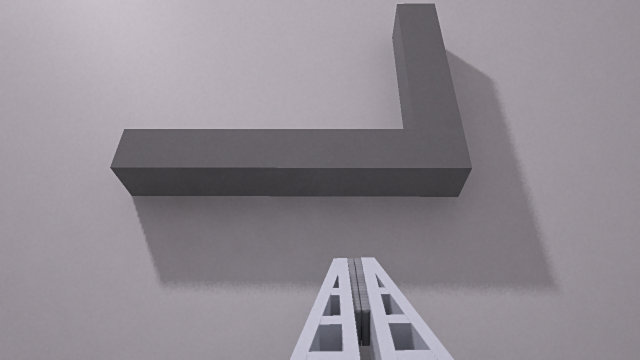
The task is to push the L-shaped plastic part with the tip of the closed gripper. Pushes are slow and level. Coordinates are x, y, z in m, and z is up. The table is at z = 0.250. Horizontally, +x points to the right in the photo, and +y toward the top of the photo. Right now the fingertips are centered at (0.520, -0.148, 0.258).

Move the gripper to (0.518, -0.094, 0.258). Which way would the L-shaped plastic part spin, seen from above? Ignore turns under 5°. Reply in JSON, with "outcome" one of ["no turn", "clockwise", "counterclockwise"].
{"outcome": "no turn"}
